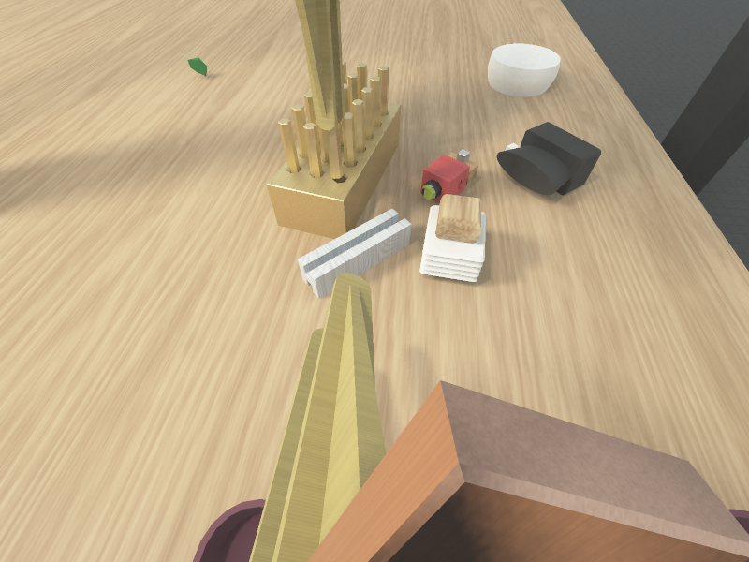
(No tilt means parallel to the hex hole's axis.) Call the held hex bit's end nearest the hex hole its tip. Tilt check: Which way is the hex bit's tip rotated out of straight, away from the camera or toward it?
The tip is rotated 10° toward the camera.

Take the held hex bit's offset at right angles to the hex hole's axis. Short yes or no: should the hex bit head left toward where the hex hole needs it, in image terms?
No

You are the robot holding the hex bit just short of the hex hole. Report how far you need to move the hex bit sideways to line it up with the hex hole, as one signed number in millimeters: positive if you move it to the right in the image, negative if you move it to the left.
+2.1 mm
